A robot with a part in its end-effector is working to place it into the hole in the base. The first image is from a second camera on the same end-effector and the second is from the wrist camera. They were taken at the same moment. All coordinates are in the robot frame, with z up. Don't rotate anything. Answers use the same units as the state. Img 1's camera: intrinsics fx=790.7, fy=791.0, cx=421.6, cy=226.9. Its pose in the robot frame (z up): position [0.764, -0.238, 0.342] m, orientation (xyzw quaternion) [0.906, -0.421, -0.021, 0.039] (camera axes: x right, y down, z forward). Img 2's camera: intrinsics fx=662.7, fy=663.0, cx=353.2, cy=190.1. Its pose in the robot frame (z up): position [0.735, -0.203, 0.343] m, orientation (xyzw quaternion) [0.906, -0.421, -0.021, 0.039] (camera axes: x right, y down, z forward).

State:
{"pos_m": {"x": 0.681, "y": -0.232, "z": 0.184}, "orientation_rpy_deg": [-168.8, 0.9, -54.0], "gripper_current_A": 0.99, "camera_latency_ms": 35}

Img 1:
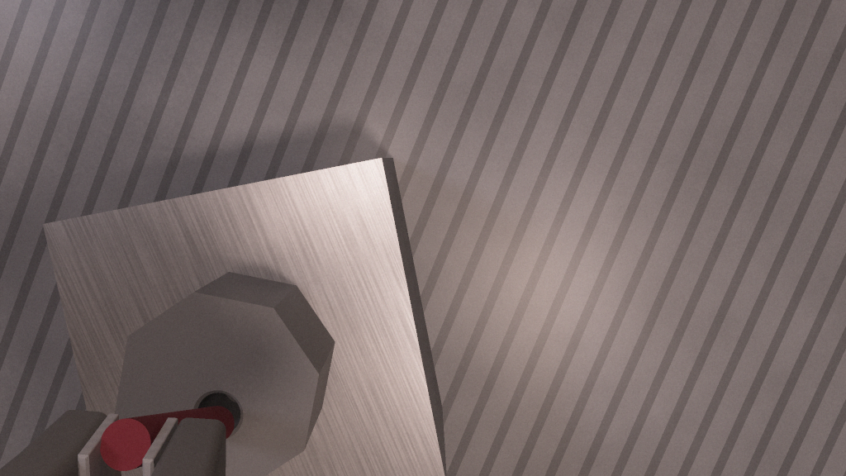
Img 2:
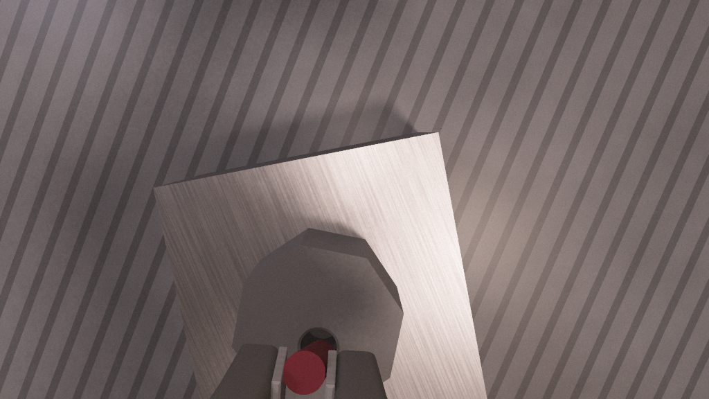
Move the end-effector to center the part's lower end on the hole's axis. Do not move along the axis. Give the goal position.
{"x": 0.681, "y": -0.231, "z": 0.184}

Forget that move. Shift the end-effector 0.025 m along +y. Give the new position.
{"x": 0.681, "y": -0.207, "z": 0.184}
